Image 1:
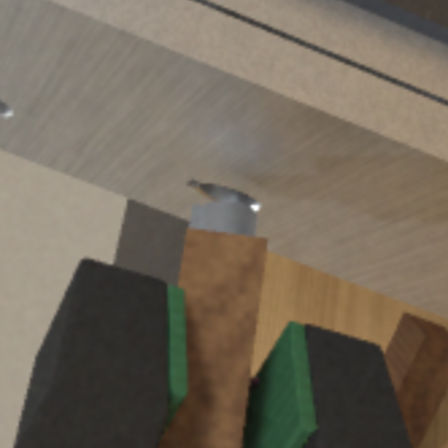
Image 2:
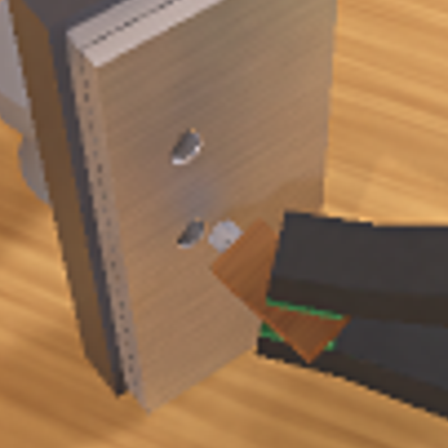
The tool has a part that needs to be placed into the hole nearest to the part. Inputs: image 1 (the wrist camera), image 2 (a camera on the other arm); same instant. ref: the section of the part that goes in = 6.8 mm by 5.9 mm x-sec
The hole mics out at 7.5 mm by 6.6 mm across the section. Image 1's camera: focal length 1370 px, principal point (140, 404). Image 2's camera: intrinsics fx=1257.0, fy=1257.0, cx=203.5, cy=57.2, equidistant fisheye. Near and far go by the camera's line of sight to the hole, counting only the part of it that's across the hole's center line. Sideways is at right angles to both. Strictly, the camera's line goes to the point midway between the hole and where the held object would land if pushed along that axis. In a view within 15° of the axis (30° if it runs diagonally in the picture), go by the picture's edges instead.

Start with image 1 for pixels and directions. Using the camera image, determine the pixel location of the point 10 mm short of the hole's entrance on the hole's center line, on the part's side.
(199, 285)
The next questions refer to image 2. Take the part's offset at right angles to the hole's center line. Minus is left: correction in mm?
-4 mm
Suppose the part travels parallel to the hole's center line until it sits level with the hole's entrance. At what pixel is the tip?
(211, 222)
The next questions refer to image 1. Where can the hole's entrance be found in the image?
(227, 197)
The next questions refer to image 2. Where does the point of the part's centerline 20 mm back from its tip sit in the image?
(292, 297)
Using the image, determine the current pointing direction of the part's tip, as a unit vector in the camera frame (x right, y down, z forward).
[-0.70, -0.60, 0.39]
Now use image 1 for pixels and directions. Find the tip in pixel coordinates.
(229, 211)
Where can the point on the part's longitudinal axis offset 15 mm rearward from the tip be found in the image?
(210, 350)
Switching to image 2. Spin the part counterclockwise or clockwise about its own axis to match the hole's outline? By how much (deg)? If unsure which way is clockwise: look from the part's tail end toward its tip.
Unclear from this view: probably between 38° clockwise and 7° clockwise. A closer look or another angle would help.
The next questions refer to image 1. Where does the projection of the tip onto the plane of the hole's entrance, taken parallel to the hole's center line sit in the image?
(237, 187)
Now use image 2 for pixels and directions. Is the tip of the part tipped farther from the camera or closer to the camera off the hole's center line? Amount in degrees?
10° closer
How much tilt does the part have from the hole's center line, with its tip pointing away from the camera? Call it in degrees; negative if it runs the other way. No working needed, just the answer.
-10
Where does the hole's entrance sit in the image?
(192, 235)
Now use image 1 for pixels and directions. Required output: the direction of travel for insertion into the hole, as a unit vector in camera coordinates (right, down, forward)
[0.30, -0.95, 0.10]
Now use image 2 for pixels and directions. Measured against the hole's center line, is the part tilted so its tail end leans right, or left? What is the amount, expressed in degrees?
6° right
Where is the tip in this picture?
(218, 231)
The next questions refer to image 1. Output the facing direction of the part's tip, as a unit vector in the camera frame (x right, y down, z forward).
[0.14, -0.96, 0.23]
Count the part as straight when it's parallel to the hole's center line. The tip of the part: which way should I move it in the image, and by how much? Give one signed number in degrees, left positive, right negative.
-9°
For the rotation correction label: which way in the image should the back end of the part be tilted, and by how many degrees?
Left, 9°
